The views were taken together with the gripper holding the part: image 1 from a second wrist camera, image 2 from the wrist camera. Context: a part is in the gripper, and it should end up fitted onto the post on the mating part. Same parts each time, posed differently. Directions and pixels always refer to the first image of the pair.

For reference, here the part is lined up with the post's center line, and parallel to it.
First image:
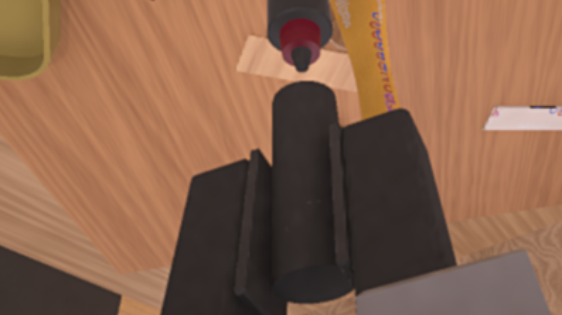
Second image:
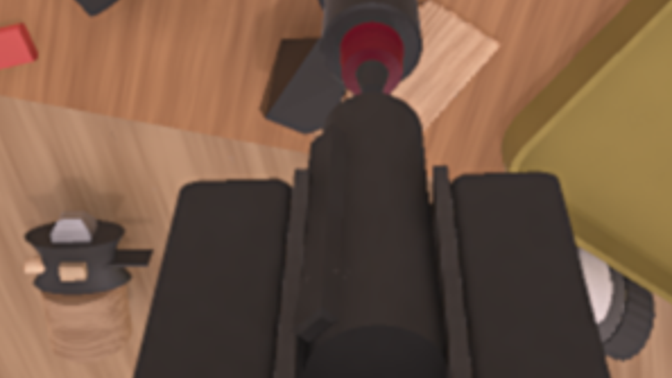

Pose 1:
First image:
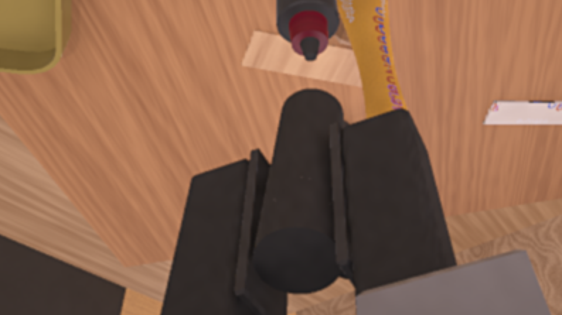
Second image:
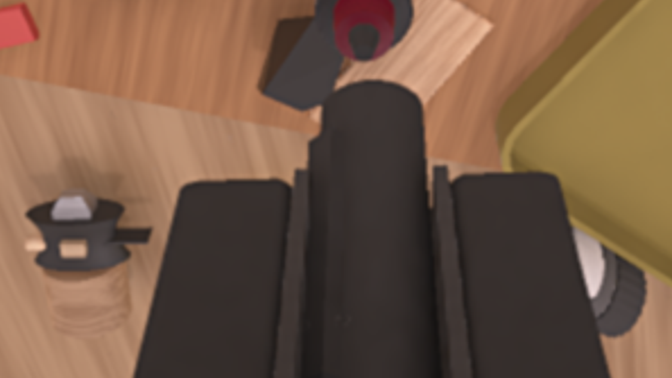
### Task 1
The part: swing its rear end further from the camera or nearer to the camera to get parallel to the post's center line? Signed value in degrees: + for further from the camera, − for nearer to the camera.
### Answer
17

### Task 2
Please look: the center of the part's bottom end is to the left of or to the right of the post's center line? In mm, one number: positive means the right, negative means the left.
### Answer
-1

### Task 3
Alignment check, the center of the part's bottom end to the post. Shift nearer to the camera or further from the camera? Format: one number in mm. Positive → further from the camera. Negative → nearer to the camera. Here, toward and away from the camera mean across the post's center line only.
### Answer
-2
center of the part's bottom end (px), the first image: (312, 114)
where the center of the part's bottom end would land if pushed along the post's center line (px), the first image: (308, 61)
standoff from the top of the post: 17 mm
